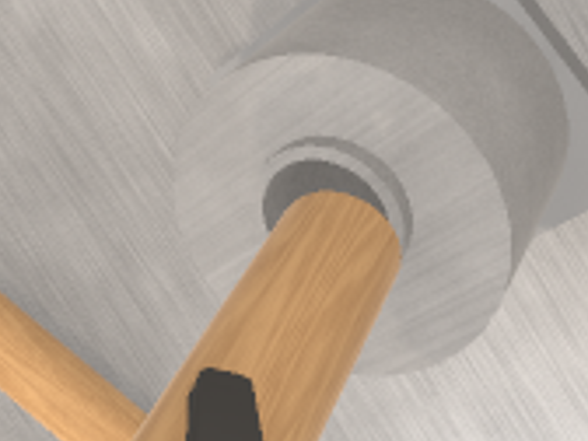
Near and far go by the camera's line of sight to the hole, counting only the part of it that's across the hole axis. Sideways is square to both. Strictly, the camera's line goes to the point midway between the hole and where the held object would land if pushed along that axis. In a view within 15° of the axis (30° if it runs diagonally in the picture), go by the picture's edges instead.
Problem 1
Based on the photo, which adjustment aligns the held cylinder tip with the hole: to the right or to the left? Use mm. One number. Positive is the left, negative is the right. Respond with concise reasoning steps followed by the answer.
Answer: Tip at (341, 241), hole at (324, 221)
Gap along the axis ≈ 6.4 mm
Pushed straight in, it lands at (354, 224)
Its miss has a component of 25.3 px to the right
Scale that way ≈ 5.48 px/mm
Offset = 25.3 / 5.48 = 4.6 mm
=> +4.6
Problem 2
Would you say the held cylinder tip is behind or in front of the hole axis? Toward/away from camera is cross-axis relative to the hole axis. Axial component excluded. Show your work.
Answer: Tip at (341, 241), hole at (324, 221)
Gap along the axis ≈ 6.4 mm
Pushed straight in, it lands at (354, 224)
Its miss has a component of 16.3 px toward the viewer
Scale that way ≈ 4.38 px/mm
Offset = 16.3 / 4.38 = 3.7 mm
=> In front
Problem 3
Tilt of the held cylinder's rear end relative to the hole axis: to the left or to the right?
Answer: Right
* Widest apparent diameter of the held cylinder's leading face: 110 px
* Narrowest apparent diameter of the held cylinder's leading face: 86 px
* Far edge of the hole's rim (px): (292, 263)
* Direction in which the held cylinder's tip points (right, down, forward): [0.39, -0.50, 0.78]
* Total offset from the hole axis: 5.9 mm
